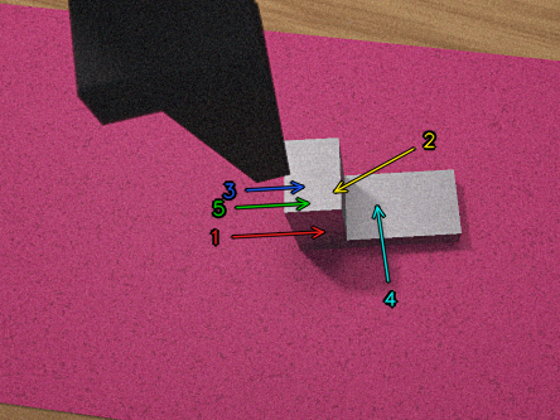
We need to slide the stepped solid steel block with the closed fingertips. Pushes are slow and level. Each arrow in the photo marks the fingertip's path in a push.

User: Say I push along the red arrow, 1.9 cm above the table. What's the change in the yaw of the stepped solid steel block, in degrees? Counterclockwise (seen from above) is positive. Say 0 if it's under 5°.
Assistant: 15
